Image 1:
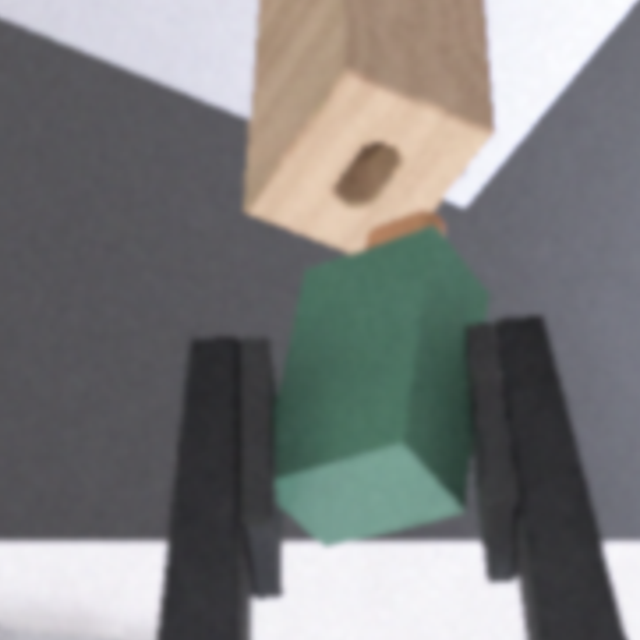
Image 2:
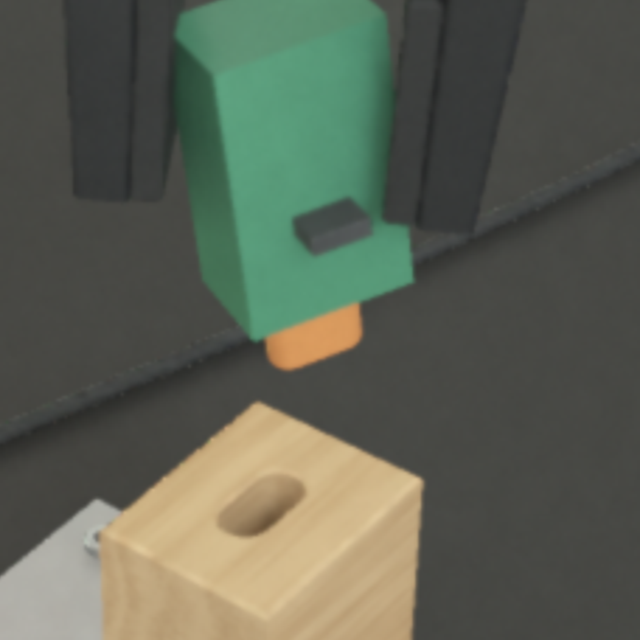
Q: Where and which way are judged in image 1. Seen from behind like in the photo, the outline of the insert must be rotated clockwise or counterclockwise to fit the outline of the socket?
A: counterclockwise

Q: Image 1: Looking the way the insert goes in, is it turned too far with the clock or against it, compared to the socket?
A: With it

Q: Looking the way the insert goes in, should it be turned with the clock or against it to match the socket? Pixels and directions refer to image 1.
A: Against it

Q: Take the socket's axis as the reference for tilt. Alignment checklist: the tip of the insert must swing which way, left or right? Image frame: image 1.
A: left

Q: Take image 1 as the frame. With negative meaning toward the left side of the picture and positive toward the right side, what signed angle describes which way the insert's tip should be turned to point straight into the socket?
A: -8°

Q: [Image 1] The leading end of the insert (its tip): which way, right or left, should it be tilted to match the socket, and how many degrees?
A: Left, 8°

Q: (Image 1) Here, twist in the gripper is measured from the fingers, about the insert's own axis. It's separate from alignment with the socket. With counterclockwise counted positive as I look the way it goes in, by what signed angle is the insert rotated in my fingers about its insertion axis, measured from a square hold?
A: 30°

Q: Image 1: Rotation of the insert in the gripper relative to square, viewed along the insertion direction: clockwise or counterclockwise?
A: Counterclockwise

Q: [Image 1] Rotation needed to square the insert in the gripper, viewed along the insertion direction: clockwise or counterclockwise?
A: Clockwise

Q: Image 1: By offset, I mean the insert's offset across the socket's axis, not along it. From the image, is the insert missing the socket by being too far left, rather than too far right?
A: No

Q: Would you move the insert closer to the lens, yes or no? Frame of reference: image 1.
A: No

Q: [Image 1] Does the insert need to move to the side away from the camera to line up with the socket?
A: Yes

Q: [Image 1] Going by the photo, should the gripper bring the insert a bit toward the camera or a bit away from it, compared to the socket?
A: A bit away from the camera, 5 mm.
